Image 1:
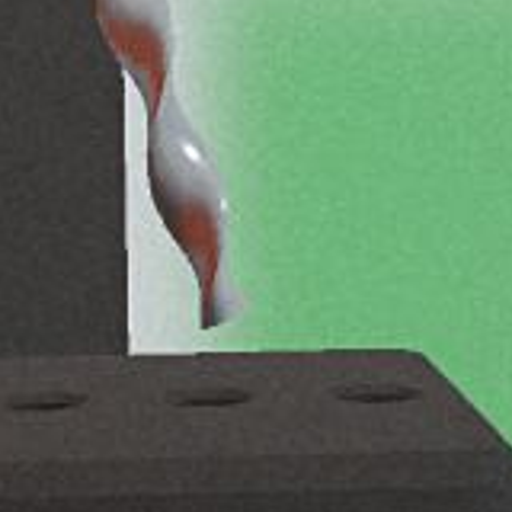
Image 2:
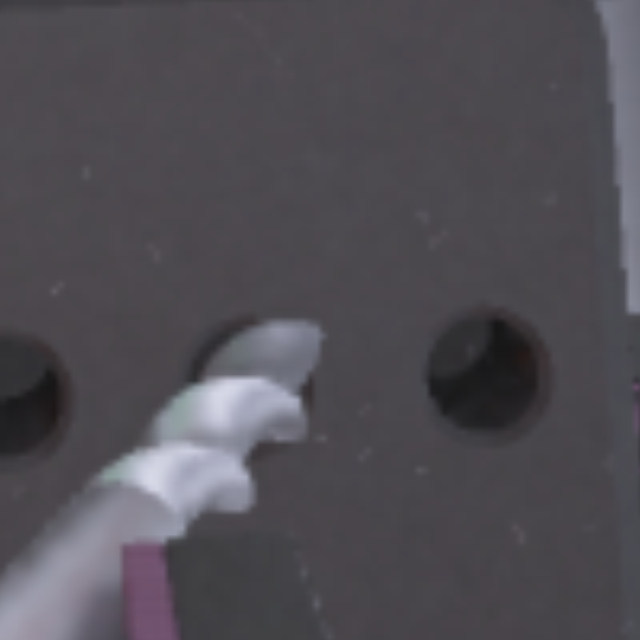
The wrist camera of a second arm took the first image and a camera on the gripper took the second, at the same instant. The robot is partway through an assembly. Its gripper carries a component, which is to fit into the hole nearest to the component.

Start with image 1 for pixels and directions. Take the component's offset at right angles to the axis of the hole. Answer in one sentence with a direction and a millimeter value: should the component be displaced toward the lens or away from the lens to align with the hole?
It should be displaced 2.2 mm toward the lens.
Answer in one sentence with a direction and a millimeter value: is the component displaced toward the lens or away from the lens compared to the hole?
It is displaced 2.2 mm away from the lens.
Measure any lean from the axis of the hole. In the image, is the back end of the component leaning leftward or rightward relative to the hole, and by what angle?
Leftward, 15°
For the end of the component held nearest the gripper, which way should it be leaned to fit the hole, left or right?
right
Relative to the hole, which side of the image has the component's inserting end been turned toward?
Right
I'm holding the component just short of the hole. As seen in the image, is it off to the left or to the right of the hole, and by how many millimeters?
To the right, 1.7 mm
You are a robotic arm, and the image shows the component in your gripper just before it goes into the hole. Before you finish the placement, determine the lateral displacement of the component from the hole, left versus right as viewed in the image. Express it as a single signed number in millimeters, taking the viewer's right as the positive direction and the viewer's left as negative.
+1.7 mm
